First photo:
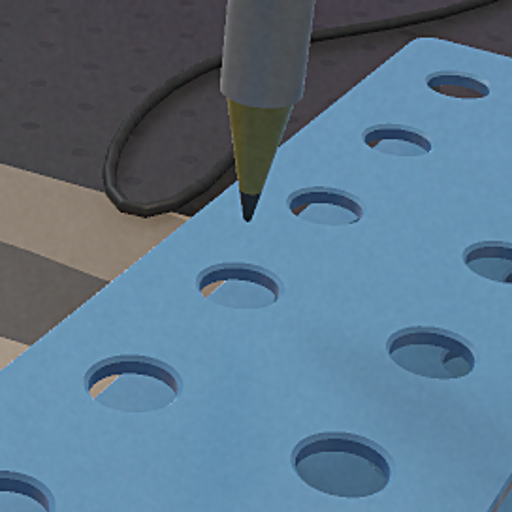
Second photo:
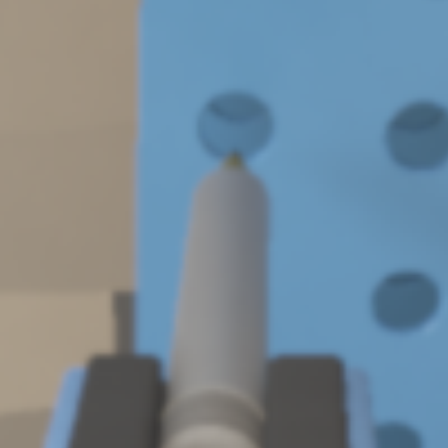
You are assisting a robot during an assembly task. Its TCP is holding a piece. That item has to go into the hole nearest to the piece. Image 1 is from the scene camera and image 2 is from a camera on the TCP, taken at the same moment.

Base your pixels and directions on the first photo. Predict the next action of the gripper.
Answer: It's lined up and straight, so guide it straight in.
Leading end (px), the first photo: x=247, y=219
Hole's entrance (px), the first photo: x=240, y=285
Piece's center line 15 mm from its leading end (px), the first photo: x=258, y=119
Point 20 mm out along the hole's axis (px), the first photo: x=253, y=157
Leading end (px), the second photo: x=235, y=153
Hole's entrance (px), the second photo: x=237, y=129
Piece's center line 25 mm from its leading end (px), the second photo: x=229, y=220
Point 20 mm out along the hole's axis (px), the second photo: x=233, y=176
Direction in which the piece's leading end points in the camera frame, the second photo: [0.00, -0.47, 0.88]
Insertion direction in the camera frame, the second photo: [0.00, -0.47, 0.89]
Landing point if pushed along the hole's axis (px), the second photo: x=237, y=128
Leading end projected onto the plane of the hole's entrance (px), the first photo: x=240, y=285
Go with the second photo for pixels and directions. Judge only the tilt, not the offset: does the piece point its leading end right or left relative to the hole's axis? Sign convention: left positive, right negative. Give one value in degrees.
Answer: 0
